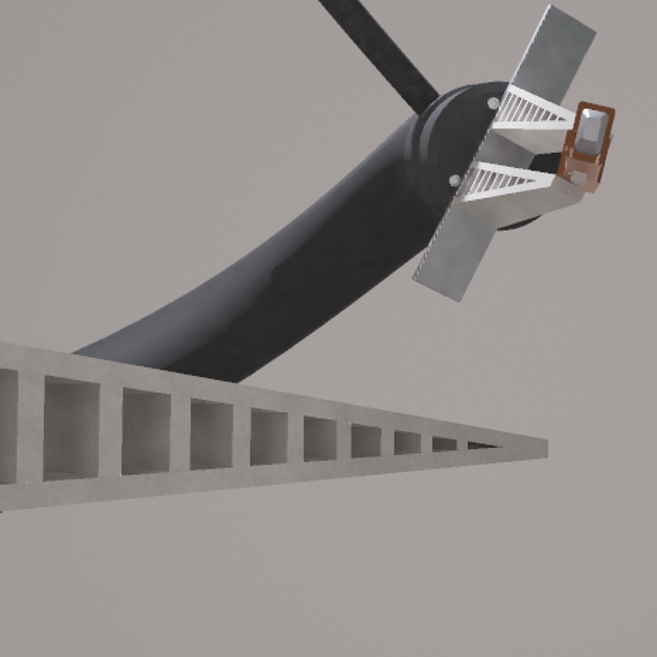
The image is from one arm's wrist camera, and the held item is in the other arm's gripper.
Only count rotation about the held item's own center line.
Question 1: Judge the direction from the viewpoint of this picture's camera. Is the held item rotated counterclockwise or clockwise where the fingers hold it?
Counterclockwise

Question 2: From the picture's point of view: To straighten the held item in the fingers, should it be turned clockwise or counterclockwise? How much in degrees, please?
Clockwise, 14.0°

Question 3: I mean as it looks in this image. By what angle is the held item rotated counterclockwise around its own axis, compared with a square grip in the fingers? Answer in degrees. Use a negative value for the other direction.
+14.0

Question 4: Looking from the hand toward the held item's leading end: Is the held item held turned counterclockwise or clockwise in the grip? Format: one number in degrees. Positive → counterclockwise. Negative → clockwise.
-14.0
